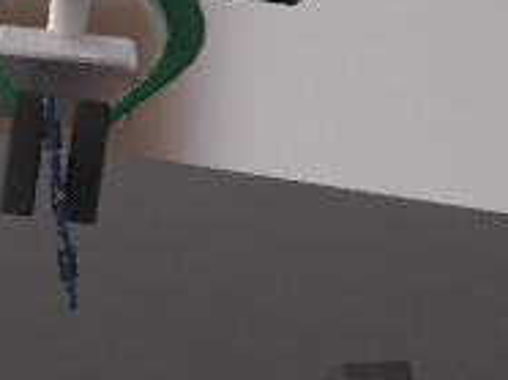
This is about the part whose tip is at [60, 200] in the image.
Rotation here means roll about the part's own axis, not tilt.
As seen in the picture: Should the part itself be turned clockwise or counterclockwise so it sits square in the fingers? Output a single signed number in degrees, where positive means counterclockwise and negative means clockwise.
-15
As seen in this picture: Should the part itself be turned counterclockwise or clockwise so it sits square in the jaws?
clockwise
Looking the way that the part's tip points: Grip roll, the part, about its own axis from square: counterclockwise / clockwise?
clockwise
